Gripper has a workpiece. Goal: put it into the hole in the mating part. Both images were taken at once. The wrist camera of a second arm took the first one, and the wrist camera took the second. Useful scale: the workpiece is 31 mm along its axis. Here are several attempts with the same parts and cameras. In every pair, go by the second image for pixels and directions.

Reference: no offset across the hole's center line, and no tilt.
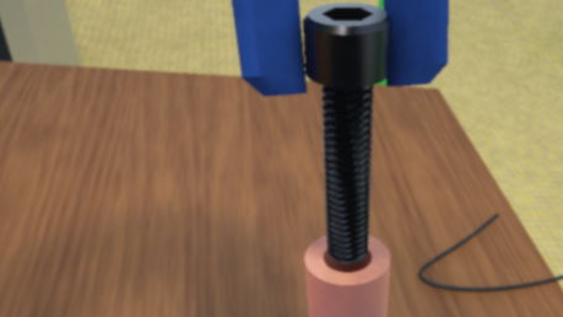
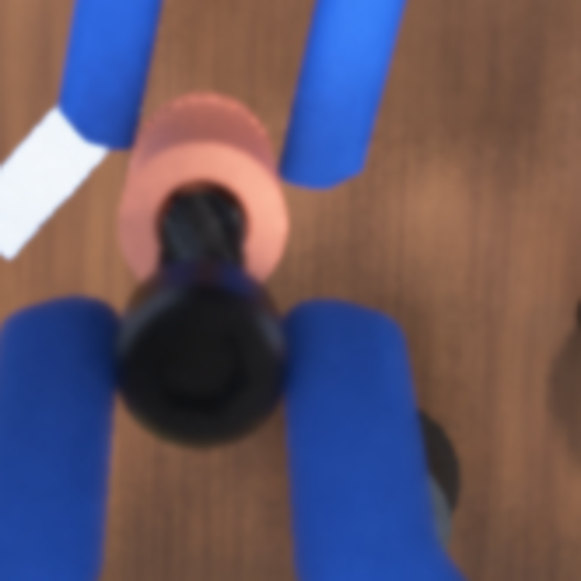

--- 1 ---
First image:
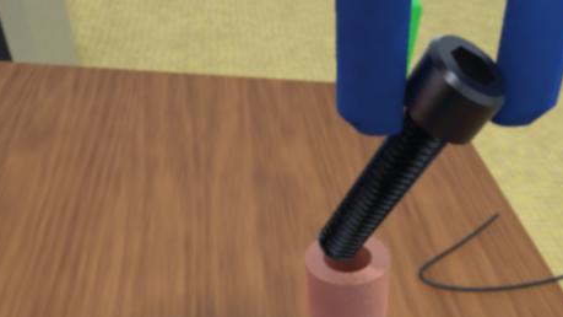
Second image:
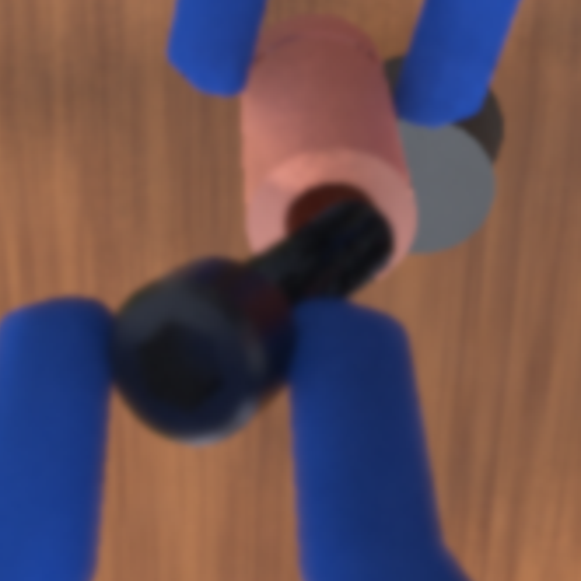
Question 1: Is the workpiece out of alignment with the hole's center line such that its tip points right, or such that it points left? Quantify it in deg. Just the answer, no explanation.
Right, 20°
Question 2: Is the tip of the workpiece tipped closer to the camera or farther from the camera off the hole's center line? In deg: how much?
Farther, 23°
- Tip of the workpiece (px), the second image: [357, 239]
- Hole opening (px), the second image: [331, 222]
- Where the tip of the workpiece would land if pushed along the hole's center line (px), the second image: [354, 221]

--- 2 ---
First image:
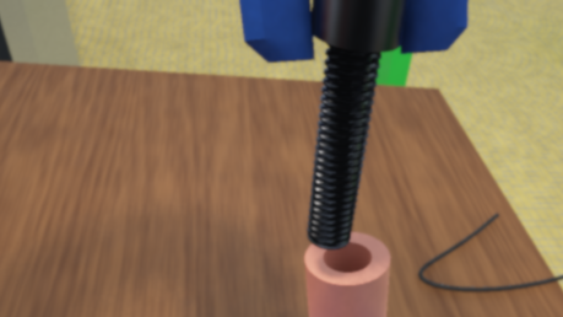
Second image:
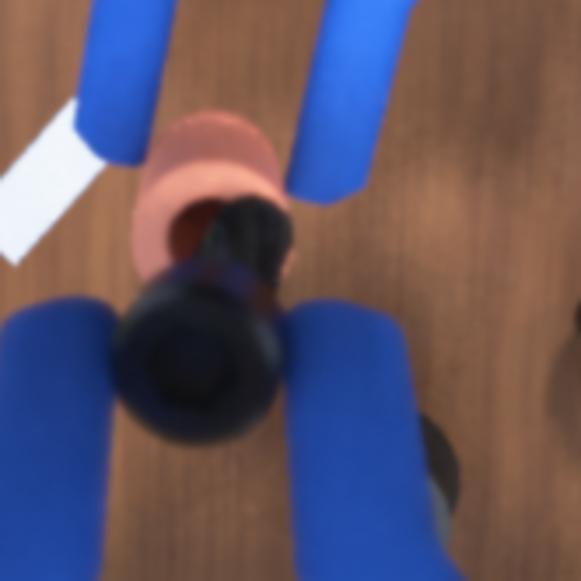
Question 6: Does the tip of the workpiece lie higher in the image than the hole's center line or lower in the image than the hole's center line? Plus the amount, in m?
Higher, 0.0021 m
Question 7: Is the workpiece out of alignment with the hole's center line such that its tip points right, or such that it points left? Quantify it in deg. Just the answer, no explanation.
Right, 8°
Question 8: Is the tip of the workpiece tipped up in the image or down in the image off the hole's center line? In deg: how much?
0°
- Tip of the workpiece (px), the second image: [254, 231]
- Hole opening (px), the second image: [212, 241]
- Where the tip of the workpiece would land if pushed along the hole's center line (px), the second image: [252, 214]

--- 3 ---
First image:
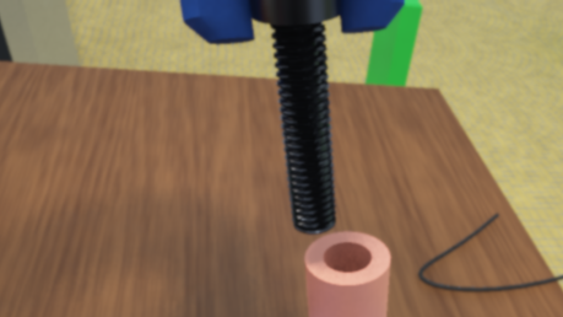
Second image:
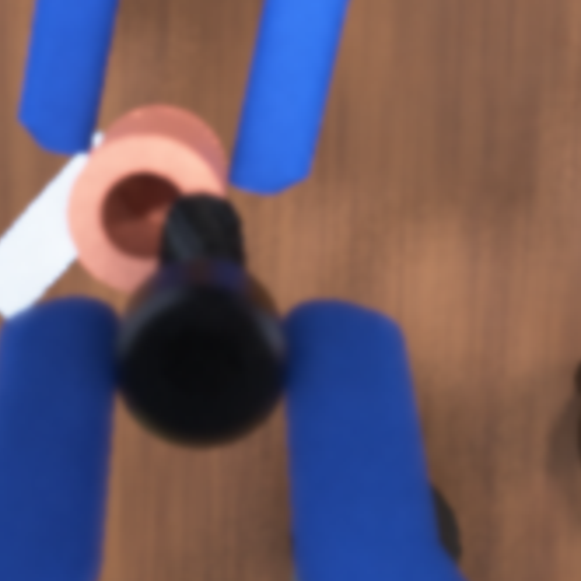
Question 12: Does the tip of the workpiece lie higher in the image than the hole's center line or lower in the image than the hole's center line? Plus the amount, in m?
Higher, 0.0002 m
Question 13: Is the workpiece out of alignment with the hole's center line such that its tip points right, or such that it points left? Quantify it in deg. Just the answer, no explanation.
Left, 1°
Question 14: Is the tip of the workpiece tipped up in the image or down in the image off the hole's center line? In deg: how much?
Up, 4°
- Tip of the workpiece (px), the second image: [202, 228]
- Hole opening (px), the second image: [144, 215]
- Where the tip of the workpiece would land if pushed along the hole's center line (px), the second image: [204, 213]

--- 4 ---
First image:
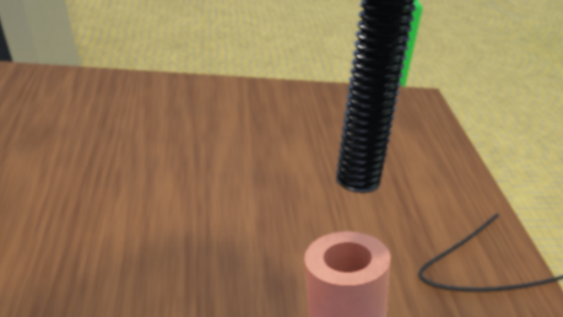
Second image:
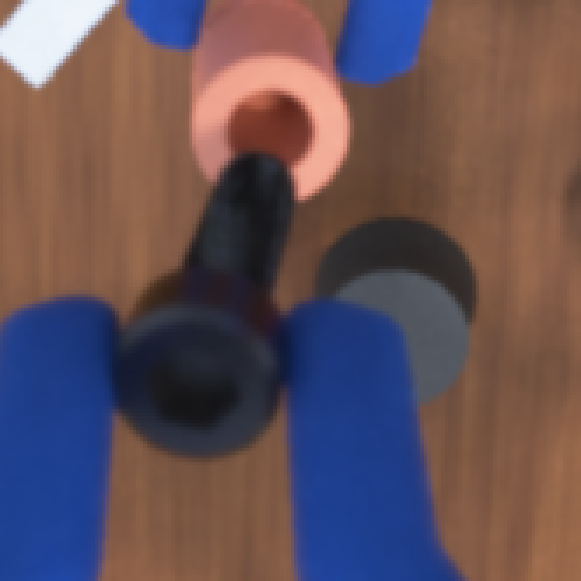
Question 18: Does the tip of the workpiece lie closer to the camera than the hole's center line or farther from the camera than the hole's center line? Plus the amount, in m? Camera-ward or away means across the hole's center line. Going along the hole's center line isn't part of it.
Farther, 0.0001 m
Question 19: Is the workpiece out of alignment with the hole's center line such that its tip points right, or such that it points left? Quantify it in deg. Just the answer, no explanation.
Right, 8°
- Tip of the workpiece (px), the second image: [257, 187]
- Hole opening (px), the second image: [269, 132]
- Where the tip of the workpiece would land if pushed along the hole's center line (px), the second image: [252, 134]
